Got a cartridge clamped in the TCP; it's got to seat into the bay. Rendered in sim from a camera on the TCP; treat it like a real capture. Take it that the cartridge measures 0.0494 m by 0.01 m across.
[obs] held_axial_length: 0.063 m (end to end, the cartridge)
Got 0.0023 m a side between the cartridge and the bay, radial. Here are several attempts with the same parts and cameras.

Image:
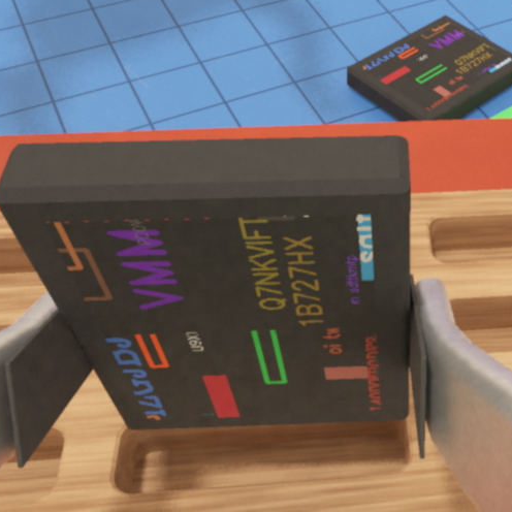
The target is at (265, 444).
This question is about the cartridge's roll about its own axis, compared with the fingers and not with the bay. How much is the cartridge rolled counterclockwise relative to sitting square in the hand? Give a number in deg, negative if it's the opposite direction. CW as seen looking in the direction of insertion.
0.1
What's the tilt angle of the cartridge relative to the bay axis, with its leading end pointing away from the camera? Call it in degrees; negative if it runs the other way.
2.7
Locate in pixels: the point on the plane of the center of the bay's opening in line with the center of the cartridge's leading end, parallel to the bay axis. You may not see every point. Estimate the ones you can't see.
(276, 433)
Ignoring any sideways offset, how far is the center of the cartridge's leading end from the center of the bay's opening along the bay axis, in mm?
11 mm

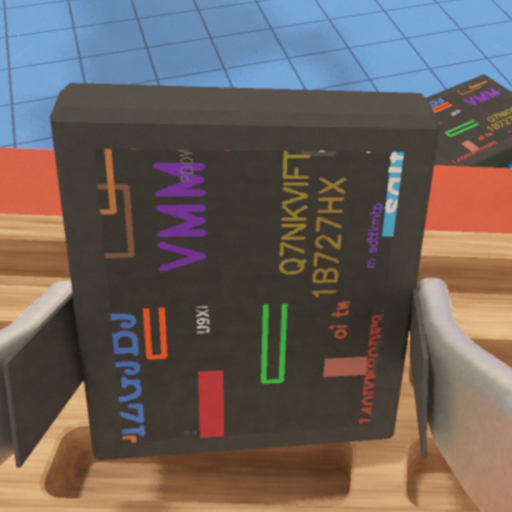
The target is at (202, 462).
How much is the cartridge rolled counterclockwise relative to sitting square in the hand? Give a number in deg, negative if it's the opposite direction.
8.4
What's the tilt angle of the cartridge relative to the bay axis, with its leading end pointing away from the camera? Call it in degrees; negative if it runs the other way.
-7.3
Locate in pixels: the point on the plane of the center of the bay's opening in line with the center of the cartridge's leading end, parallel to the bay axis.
(254, 466)
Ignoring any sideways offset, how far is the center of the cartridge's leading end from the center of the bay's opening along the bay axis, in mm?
11 mm

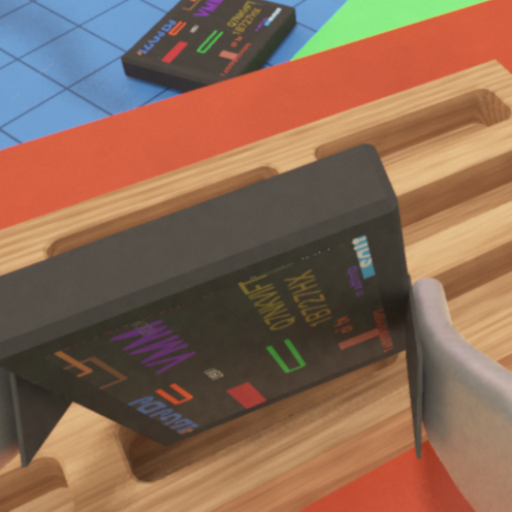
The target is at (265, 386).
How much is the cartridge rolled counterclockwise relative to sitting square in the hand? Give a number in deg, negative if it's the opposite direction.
20.2
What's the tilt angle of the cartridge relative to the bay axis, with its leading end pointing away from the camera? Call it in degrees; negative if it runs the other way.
16.8
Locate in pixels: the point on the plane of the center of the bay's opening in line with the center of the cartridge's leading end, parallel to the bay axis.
(288, 388)
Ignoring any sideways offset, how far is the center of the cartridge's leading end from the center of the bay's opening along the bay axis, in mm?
6 mm
